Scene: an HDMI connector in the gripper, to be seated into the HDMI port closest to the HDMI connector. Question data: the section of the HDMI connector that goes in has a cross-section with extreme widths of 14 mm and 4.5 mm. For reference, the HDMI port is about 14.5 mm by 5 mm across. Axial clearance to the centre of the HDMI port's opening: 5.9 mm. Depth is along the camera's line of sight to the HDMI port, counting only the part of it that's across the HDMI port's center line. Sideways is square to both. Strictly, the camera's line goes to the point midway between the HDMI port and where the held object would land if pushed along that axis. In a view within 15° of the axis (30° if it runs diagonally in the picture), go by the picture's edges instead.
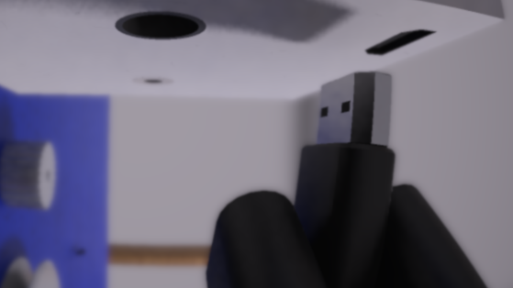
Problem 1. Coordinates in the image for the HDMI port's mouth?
(394, 43)

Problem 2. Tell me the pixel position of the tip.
(350, 80)

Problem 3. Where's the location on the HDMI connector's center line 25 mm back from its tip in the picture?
(327, 266)

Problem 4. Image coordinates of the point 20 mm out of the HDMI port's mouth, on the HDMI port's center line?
(400, 183)

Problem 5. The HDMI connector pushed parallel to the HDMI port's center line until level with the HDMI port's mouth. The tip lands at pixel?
(347, 39)

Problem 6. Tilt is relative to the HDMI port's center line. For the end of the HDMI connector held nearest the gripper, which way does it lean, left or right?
left

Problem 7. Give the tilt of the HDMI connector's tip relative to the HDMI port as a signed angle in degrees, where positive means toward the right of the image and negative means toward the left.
+5°

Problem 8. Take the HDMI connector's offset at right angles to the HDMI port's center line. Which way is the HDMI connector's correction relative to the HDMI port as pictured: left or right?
Right

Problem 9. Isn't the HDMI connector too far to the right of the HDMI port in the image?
No

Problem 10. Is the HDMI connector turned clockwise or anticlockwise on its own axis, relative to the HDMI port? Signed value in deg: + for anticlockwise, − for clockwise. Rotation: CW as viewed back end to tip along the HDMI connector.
-1

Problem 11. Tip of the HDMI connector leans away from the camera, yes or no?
Yes
